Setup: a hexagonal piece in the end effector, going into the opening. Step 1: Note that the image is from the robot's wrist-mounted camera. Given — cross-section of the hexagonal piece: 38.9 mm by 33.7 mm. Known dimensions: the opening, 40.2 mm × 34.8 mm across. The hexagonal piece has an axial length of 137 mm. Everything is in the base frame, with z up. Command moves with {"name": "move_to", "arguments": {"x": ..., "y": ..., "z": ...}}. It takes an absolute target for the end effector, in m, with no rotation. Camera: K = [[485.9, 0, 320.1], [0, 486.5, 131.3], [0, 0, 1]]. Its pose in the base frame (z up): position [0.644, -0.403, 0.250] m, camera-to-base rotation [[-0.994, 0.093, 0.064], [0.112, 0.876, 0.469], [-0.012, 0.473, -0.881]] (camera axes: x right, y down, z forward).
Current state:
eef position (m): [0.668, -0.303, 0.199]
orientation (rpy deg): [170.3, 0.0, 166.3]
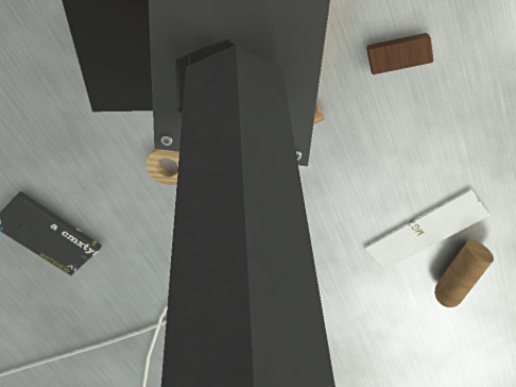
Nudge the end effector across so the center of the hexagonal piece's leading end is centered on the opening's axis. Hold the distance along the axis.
{"name": "move_to", "arguments": {"x": 0.674, "y": -0.300, "z": 0.199}}
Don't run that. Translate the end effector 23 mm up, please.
{"name": "move_to", "arguments": {"x": 0.668, "y": -0.303, "z": 0.222}}
